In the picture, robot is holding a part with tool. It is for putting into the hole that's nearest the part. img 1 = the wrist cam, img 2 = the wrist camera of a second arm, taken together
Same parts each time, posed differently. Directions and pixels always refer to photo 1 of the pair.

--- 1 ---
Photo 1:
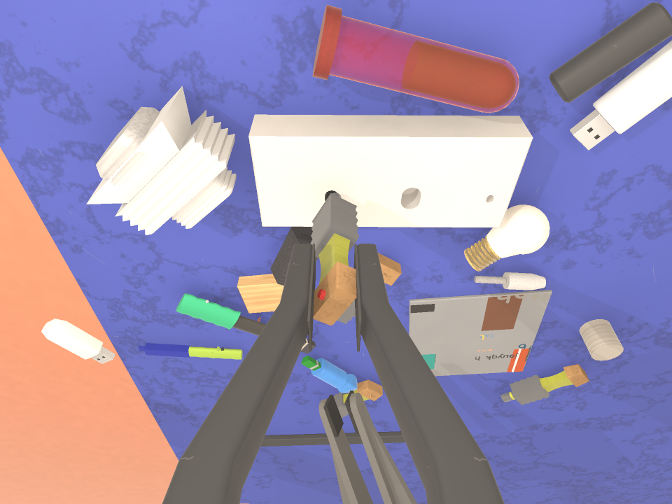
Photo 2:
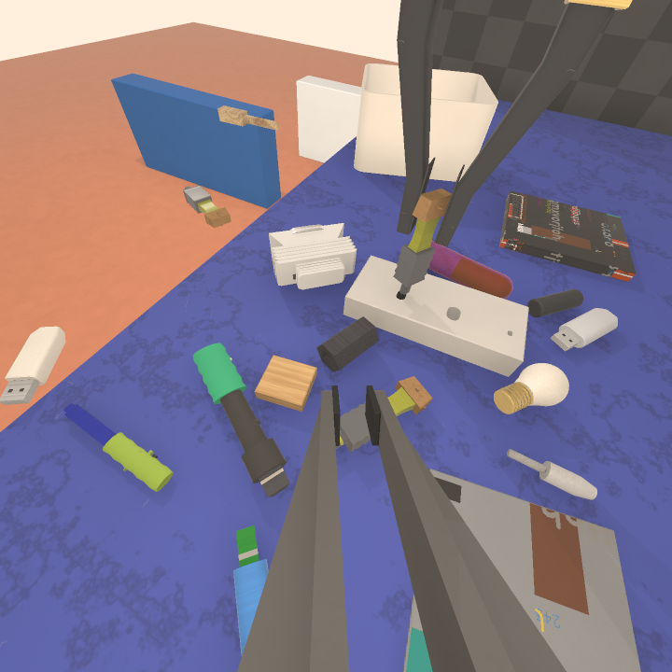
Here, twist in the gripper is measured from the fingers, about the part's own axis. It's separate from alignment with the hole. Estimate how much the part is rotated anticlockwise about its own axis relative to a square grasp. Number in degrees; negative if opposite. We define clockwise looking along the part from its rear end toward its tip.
-30
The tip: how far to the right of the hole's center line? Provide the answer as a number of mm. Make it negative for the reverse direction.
1.1
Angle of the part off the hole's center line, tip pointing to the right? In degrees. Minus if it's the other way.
0
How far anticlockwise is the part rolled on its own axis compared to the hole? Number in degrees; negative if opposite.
-30
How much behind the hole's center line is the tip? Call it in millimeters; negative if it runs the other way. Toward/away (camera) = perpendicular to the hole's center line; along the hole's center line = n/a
-1.5
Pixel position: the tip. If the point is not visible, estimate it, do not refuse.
[334, 199]
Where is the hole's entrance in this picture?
[331, 198]
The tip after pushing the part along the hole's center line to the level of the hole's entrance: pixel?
[334, 195]
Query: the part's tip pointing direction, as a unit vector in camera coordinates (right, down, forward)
[0.00, -0.64, 0.77]
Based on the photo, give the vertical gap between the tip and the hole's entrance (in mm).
2.8

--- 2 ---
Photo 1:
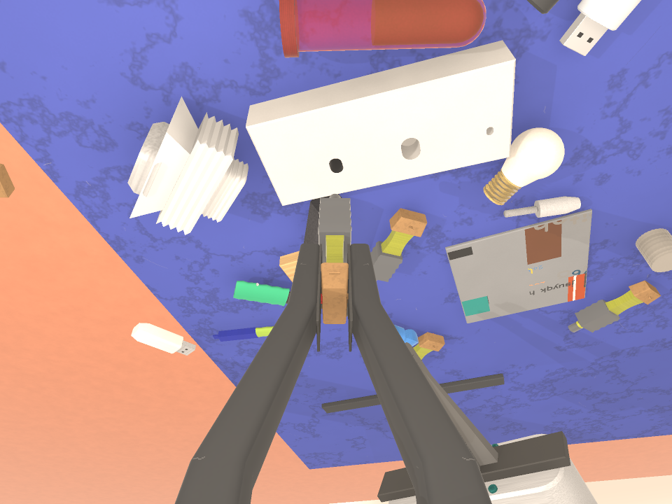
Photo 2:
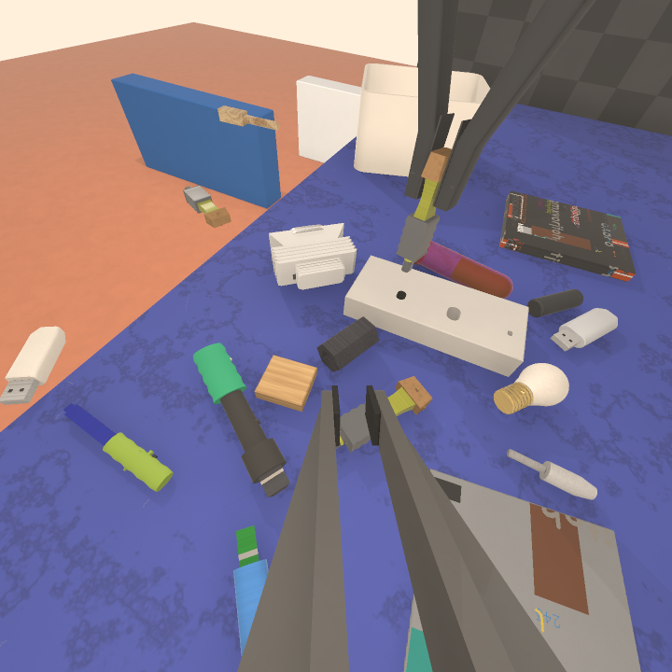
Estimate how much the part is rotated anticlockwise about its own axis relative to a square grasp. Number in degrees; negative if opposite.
0
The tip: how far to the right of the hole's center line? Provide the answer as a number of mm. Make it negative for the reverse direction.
-1.2
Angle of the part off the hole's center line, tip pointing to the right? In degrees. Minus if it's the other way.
1
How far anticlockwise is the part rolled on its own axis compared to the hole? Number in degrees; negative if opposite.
-15
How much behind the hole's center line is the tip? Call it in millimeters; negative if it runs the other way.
1.7
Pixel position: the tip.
[335, 200]
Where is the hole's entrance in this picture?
[336, 165]
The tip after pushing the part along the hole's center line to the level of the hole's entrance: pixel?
[333, 169]
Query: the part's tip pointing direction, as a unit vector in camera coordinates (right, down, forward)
[0.00, -0.63, 0.78]
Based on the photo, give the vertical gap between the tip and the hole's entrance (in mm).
22.3

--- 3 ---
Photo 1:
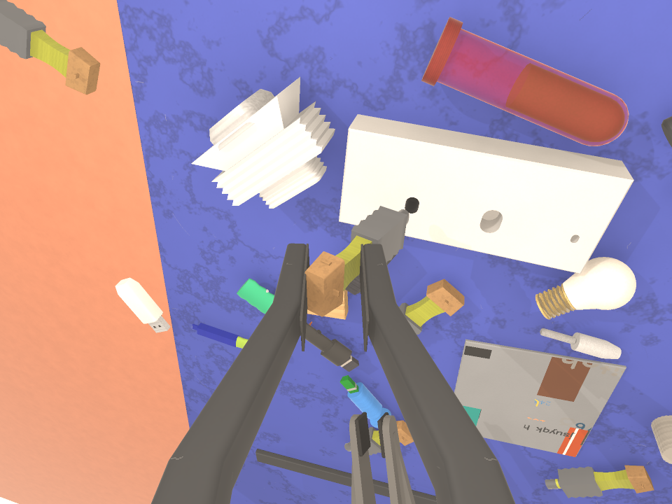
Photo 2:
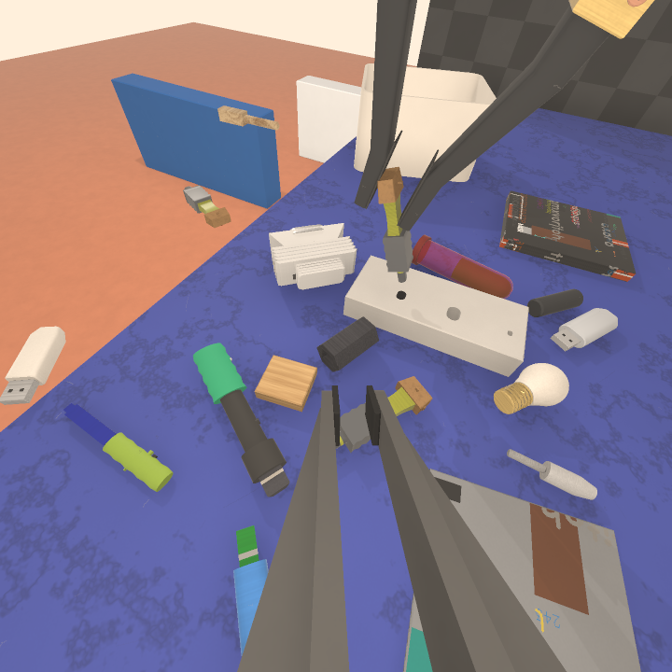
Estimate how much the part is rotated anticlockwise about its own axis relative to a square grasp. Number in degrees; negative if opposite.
-2
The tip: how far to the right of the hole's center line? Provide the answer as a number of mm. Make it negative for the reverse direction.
-2.2
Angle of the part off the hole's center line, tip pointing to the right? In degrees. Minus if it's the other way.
20
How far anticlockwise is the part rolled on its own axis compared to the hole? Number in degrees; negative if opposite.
4
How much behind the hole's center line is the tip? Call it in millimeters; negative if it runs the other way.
-0.9
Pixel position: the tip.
[403, 216]
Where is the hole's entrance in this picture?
[411, 205]
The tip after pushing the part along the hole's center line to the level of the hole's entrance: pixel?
[407, 202]
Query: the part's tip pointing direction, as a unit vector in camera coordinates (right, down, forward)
[0.57, -0.45, 0.69]
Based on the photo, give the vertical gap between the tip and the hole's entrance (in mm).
12.2

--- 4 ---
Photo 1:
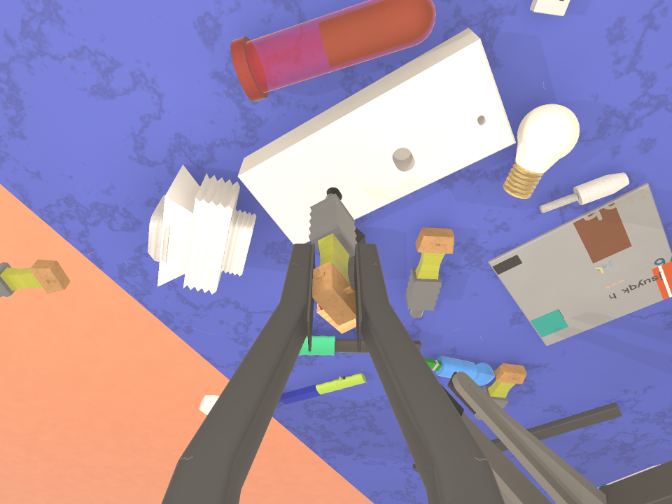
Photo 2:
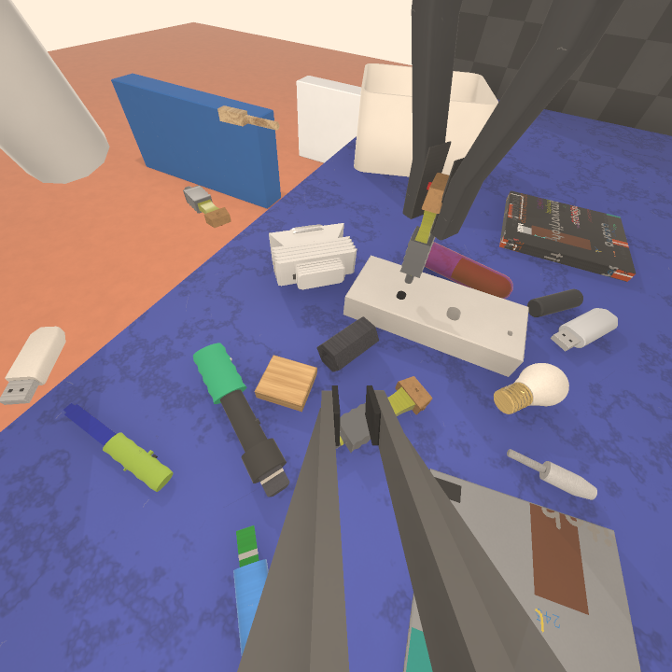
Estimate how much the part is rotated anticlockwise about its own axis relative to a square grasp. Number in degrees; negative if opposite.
31
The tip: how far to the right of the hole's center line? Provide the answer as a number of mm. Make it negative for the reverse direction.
-0.8
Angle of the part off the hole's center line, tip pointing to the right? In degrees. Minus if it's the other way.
-1
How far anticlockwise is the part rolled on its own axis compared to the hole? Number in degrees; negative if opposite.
1
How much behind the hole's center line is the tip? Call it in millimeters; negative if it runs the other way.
-4.0
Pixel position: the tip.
[332, 200]
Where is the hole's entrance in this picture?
[334, 194]
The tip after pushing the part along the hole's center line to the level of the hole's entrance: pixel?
[332, 187]
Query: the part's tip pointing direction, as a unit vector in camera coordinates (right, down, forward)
[-0.02, -0.63, 0.77]
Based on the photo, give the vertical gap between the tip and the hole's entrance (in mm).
10.8
